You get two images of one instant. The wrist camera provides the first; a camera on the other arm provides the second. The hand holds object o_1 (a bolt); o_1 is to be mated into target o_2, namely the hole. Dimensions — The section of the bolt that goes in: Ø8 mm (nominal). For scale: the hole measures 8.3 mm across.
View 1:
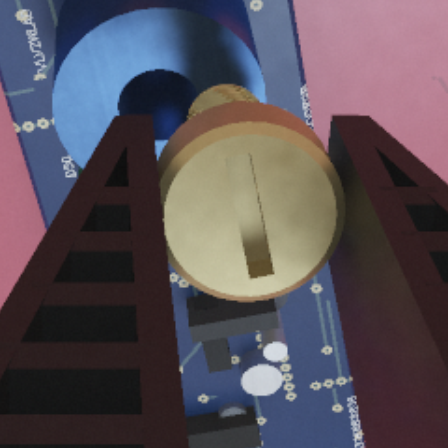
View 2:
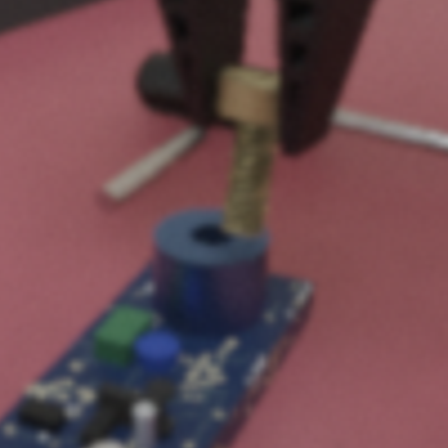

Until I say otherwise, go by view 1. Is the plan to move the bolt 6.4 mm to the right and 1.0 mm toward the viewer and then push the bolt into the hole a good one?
Not yet. That move goes the wrong way. Tilt the bolt's back end 14° away from the viewer, pivoting on its tip. Shift the bolt 6.4 mm to the left and 1.0 mm toward the viewer. Then push it straight in.
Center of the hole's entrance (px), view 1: (158, 105)
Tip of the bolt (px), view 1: (225, 121)
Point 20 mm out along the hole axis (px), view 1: (168, 216)
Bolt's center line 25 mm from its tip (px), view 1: (247, 205)
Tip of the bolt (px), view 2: (242, 230)
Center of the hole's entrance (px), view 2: (211, 234)
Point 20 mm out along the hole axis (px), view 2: (214, 133)
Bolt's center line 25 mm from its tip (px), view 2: (263, 92)
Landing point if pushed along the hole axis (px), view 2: (241, 245)
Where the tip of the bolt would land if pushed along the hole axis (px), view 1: (223, 105)
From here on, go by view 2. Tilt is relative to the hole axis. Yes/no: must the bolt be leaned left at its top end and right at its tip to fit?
yes
